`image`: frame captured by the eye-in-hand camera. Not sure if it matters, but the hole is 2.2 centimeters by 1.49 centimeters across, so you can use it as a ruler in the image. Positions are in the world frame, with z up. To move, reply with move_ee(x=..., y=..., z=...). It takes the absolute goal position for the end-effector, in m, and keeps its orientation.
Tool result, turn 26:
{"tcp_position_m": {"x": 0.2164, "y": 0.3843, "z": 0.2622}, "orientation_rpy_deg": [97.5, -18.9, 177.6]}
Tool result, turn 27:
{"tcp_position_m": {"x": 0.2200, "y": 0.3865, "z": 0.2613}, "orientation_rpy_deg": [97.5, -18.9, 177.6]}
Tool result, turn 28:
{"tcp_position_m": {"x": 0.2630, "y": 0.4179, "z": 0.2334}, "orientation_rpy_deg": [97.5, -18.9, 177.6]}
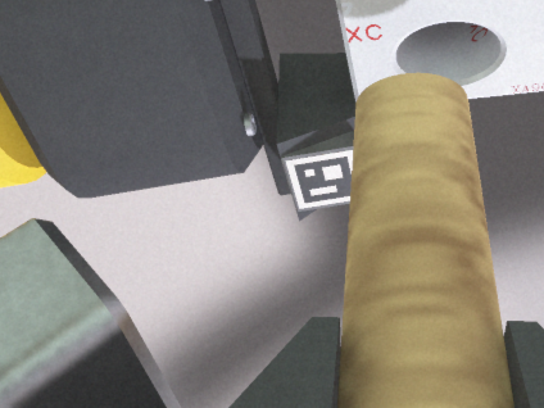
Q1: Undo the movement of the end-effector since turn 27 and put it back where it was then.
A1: move_ee(x=0.2200, y=0.3865, z=0.2613)
